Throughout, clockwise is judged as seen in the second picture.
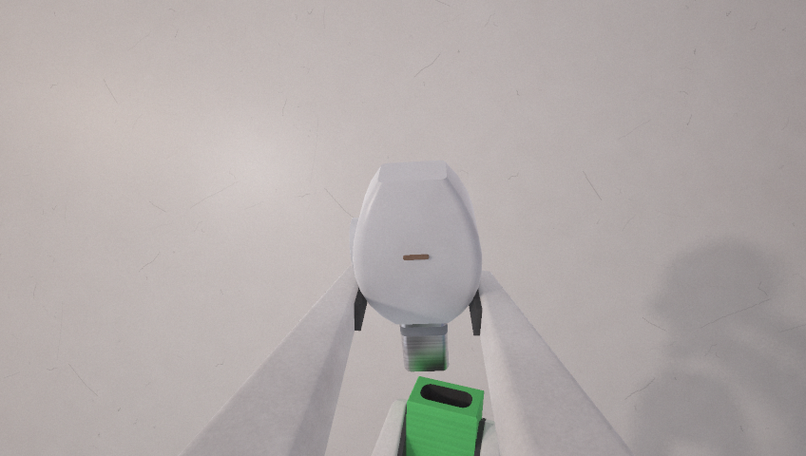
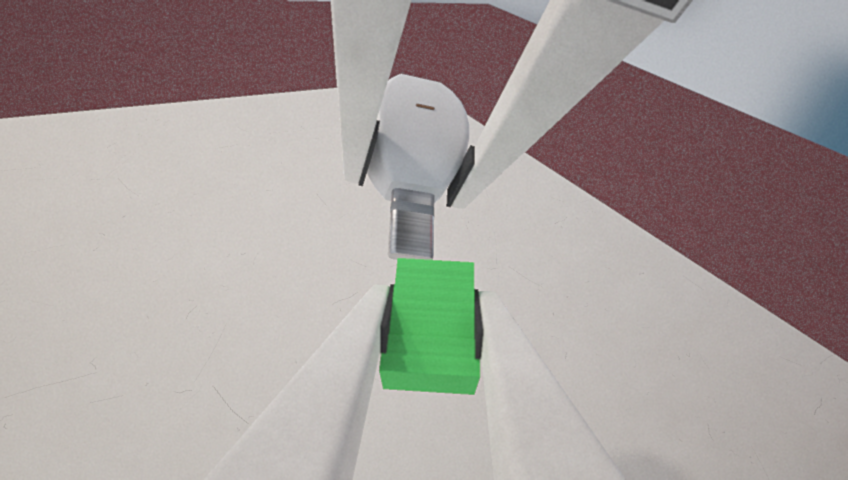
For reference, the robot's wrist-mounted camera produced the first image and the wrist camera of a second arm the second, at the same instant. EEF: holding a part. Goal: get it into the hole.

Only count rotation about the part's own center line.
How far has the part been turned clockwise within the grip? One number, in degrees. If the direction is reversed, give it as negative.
0
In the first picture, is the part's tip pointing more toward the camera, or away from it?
Away
